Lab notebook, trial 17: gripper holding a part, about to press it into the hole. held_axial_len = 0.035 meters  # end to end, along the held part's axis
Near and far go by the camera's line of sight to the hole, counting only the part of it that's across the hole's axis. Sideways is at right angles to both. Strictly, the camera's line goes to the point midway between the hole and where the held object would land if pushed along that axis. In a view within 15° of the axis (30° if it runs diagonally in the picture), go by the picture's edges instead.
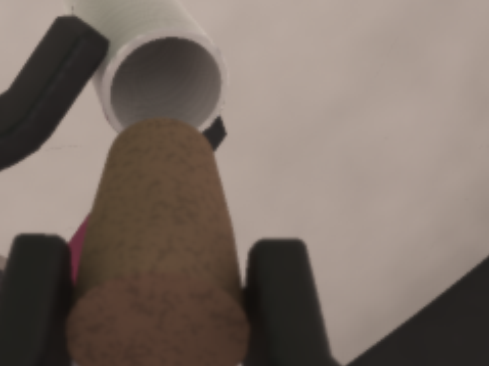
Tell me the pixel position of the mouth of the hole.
(166, 90)
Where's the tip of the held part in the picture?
(161, 165)
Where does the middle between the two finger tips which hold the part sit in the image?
(158, 288)
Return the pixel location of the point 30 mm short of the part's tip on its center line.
(158, 309)
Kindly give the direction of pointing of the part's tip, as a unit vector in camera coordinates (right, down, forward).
[0.03, -0.49, 0.87]
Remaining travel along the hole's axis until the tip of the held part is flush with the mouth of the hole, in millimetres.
17 mm
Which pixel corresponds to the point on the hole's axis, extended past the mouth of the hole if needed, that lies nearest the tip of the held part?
(196, 141)
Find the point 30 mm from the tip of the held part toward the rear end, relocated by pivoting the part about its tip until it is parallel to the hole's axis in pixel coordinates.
(225, 300)
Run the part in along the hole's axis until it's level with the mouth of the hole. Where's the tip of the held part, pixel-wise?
(135, 111)
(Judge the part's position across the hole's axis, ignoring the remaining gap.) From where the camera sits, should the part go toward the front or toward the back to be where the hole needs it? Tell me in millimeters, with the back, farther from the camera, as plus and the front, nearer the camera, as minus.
-1 mm
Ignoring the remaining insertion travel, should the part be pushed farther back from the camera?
No.
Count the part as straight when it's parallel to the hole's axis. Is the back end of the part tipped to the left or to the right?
left
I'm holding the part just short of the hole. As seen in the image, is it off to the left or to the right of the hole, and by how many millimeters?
To the left, 6 mm
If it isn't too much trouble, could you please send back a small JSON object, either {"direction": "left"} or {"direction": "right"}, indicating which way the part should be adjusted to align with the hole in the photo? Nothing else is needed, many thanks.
{"direction": "right"}
